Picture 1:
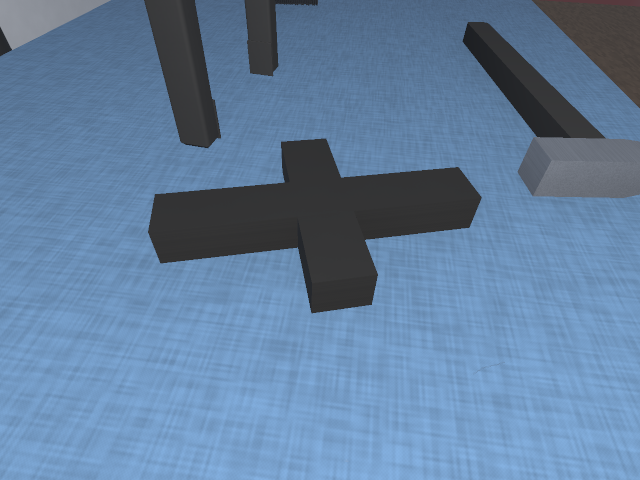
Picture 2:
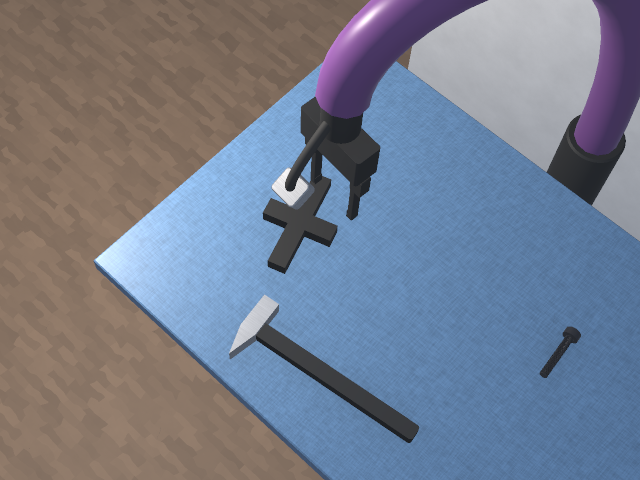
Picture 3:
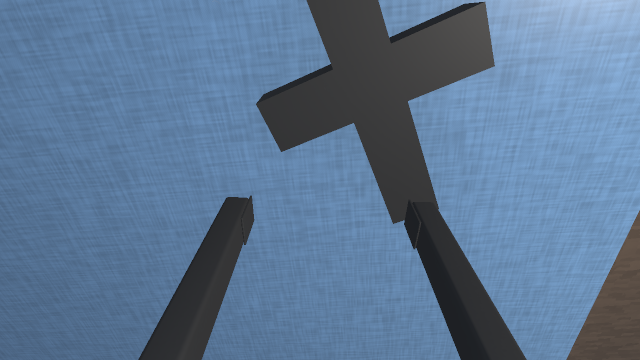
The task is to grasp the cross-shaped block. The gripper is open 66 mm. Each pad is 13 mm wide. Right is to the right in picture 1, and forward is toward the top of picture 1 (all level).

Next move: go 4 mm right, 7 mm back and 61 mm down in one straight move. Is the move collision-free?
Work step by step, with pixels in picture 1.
Path of the gripper's tip: [237, 101] to [255, 209]
Height above the table: 54 mm to -7 mm
After 34 mm, a finger hits the cross-shaped block at [234, 207].
Answer: No
